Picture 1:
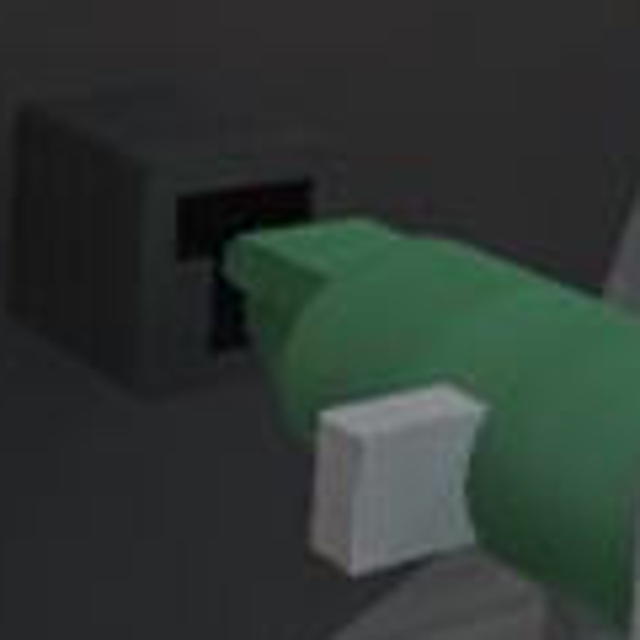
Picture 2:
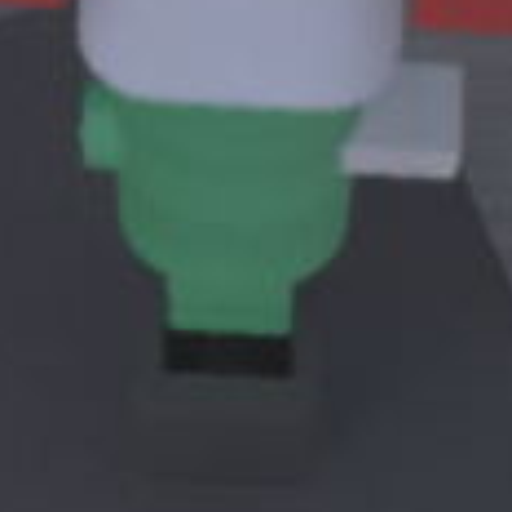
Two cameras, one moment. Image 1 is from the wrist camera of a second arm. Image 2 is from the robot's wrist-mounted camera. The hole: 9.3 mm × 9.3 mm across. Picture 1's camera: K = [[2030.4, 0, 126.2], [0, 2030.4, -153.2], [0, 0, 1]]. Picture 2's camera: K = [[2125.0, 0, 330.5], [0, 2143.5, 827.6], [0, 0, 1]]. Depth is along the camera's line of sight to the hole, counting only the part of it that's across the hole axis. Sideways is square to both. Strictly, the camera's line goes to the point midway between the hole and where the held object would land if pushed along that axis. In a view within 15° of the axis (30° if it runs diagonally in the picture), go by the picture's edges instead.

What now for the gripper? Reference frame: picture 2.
It's lined up and straight, so guide it straight in.
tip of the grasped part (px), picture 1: (258, 281)
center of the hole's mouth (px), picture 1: (242, 268)
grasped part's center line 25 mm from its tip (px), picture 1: (598, 451)
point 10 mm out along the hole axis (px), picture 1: (358, 325)
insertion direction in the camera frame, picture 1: [-0.55, -0.12, 0.83]
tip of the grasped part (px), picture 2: (229, 301)
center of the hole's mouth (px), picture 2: (229, 316)
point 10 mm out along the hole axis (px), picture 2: (232, 242)
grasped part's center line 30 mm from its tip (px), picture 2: (239, 38)
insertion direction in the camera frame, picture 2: [-0.07, 0.26, 0.96]
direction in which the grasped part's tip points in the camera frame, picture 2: [-0.06, 0.26, 0.96]
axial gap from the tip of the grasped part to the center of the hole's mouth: 0.0015 m
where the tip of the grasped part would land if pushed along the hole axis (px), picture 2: (229, 312)
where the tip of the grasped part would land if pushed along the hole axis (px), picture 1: (242, 273)
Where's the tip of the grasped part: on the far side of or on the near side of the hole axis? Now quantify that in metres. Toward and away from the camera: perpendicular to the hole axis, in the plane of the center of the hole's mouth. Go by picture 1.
far side, 0.0002 m
